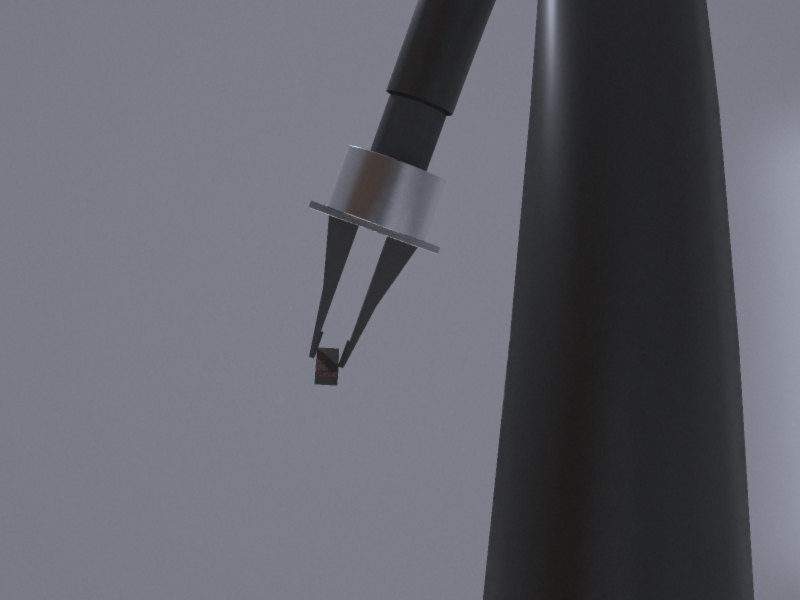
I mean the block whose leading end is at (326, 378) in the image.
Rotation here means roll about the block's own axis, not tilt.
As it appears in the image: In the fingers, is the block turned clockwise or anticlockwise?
anticlockwise
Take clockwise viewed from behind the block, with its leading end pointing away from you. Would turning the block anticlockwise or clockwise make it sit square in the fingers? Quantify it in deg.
14.4° anticlockwise
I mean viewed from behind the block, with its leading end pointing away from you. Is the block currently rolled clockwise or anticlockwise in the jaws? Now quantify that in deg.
14.4° clockwise
